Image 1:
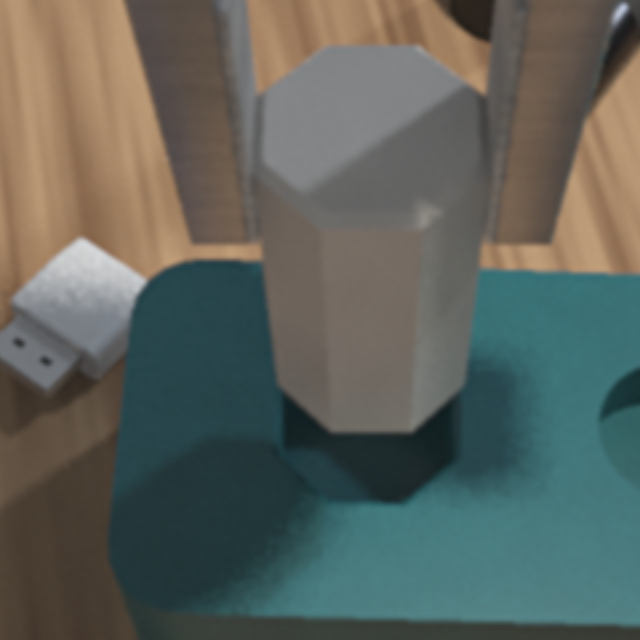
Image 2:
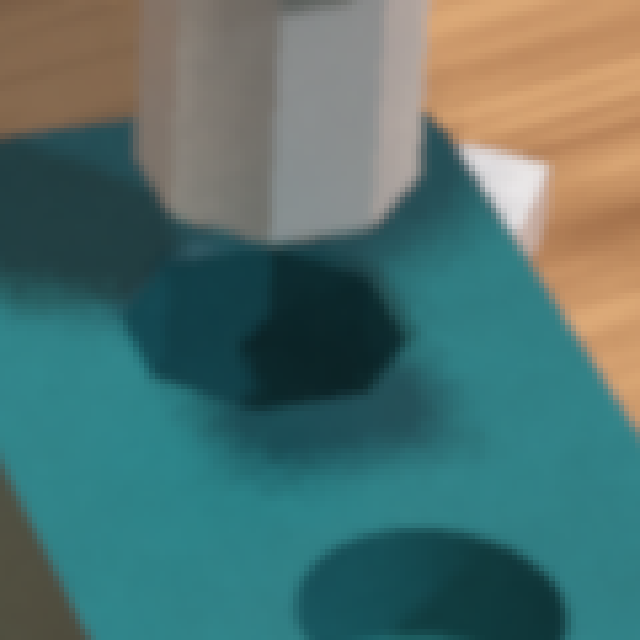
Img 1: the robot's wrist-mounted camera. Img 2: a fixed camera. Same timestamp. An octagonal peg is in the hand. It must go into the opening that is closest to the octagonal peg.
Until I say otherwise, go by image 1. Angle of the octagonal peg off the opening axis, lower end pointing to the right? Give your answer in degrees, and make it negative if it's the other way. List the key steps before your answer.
Lower end at (371, 357)
30 mm back along its center line: (371, 206)
If it were straight, that would be at (383, 206)
The difference has a component of 12.3 px to the left
At about 8.98 px/mm, that's 12.3 / 8.98 = 1.4 mm
Its back end leans asin(1.4 / 30) = 3° that way, so its lower end points to the right
Answer: 3
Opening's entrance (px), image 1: (367, 422)
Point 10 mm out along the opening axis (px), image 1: (370, 384)
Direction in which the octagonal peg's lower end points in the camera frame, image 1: [0.00, 0.39, 0.92]
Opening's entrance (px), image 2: (264, 319)
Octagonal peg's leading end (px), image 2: (276, 178)
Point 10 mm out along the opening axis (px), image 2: (270, 233)
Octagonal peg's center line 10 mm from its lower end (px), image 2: (280, 86)
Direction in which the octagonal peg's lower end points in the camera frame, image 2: [-0.06, 0.82, 0.57]
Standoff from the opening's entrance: 16.1 mm
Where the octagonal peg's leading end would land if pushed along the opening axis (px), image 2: (267, 317)
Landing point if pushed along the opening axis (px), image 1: (366, 419)
